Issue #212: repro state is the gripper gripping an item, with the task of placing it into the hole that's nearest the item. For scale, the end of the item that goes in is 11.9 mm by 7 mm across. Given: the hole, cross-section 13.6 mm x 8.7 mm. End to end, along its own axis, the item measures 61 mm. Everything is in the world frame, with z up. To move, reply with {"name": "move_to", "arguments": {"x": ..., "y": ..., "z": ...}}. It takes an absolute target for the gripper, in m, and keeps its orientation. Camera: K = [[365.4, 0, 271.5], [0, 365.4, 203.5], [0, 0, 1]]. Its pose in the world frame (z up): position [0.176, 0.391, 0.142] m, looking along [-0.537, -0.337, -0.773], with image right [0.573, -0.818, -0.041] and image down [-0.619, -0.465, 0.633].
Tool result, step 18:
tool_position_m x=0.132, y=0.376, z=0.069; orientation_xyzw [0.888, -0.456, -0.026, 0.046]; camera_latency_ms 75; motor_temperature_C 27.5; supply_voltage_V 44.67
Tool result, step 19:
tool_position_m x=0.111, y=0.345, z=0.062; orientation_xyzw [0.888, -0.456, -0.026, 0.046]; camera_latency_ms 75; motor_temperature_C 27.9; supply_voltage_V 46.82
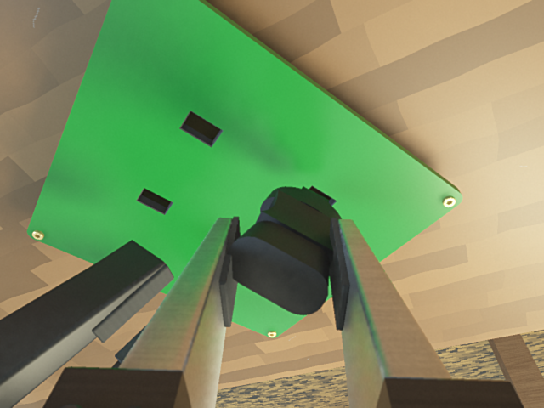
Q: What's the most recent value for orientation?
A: [0.888, -0.456, -0.026, 0.046]

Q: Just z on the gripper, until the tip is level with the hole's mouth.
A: {"name": "move_to", "arguments": {"x": 0.111, "y": 0.345, "z": 0.051}}
